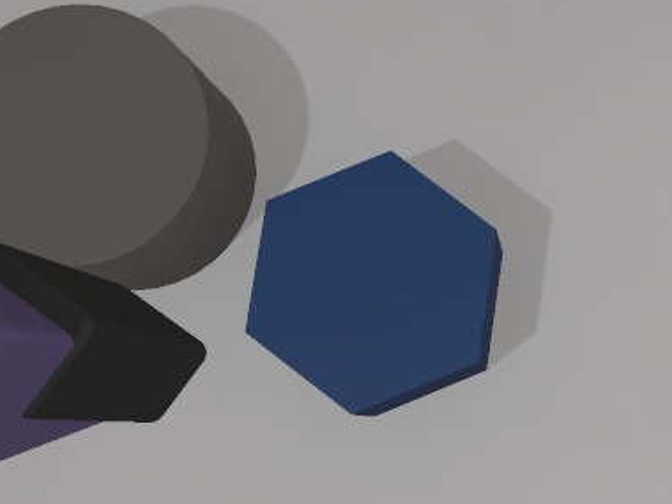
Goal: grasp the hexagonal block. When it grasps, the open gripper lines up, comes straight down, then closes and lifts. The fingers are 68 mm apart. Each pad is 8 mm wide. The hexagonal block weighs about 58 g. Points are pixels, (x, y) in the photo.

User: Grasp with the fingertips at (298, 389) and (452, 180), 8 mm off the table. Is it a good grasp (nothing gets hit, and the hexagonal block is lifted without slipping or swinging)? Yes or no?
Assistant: Yes
